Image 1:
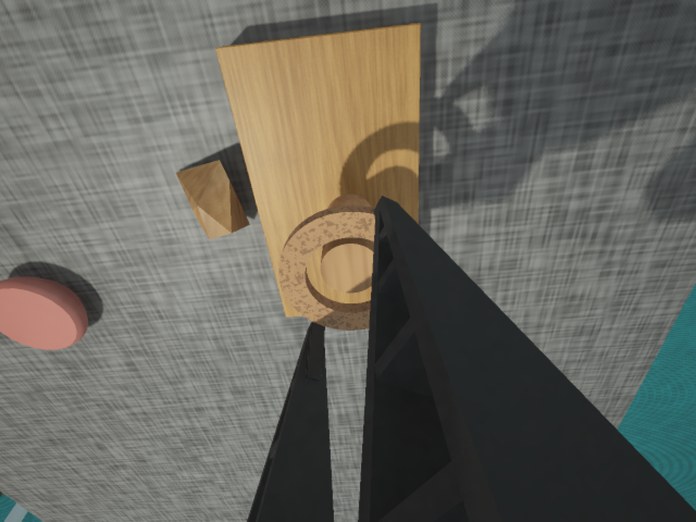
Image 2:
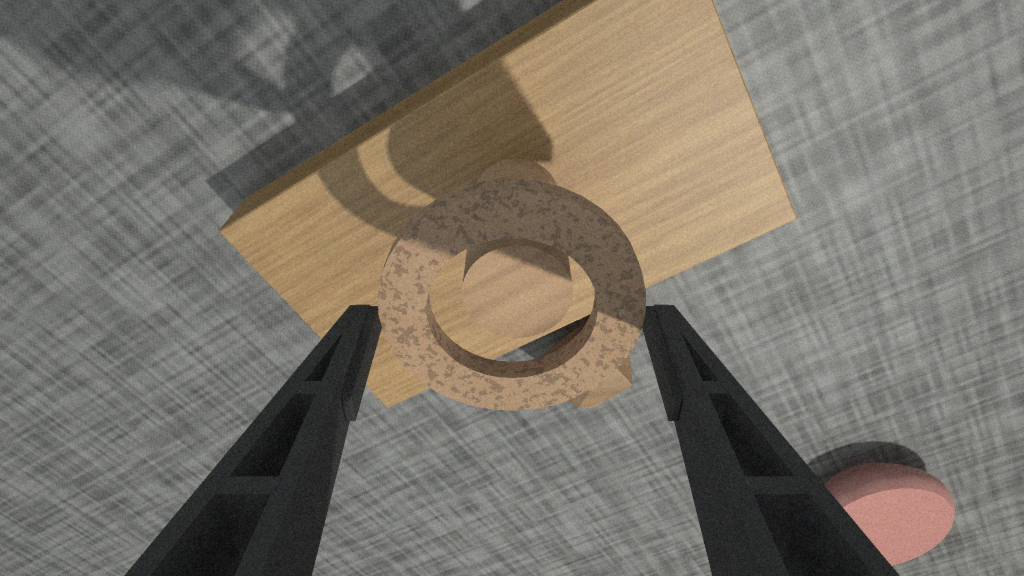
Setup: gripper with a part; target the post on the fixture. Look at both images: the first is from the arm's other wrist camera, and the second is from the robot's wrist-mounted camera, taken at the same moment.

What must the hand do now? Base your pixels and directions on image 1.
It's lined up and straight, so push it straight on.
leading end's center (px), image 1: (351, 269)
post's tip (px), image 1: (350, 269)
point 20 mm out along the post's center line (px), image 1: (351, 309)
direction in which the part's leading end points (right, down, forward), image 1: [0.00, -0.55, 0.84]
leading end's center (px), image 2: (511, 297)
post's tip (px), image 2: (517, 293)
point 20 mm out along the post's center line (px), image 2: (518, 364)
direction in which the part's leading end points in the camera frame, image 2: [0.00, -0.55, 0.84]
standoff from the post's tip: 1.2 mm
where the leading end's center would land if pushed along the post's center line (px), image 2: (511, 294)
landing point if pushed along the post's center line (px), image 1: (351, 267)
